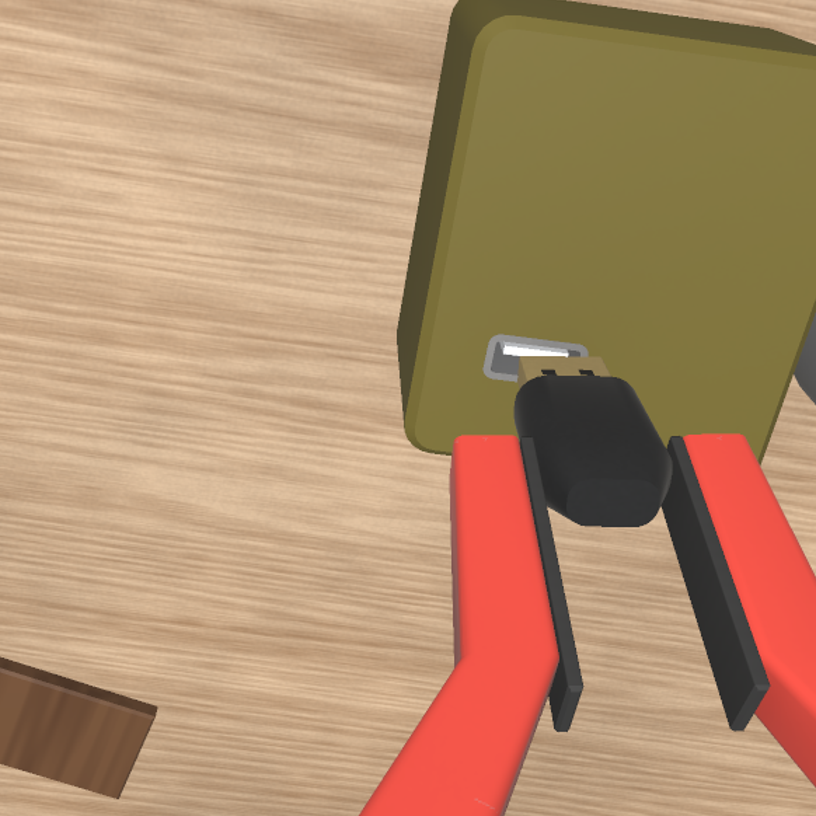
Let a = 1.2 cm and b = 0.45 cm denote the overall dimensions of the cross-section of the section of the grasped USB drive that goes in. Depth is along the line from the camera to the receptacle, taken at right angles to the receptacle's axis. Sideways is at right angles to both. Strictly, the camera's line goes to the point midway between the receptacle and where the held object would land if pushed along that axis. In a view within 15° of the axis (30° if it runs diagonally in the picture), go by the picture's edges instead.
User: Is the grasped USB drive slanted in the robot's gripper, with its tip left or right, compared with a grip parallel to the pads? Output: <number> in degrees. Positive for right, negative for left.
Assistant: 2

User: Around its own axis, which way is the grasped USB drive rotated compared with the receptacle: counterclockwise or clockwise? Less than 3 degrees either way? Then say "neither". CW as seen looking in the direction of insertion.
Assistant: counterclockwise

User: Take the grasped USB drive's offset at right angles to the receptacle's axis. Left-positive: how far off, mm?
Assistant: -2.8 mm

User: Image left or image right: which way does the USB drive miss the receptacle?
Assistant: Image right

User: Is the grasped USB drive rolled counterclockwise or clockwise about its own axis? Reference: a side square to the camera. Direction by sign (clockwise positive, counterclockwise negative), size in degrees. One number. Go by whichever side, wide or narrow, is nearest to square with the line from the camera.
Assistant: 24

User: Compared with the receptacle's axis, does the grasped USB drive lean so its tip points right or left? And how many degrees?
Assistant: 0 degrees

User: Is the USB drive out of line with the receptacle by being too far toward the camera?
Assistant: No

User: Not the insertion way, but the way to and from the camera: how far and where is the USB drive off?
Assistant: 1.8 mm too far from the camera

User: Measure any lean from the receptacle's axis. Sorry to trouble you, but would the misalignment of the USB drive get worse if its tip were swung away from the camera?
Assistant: Yes
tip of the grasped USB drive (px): (559, 369)
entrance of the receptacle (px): (535, 361)
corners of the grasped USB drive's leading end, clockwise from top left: (519, 355), (602, 356), (598, 384), (517, 382)
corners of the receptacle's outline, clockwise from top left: (496, 340), (581, 351), (573, 382), (489, 371)
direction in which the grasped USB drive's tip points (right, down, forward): [0.04, -0.38, 0.92]
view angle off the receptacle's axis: 28 degrees
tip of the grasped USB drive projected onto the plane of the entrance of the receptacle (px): (557, 365)
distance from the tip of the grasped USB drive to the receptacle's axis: 3.3 mm
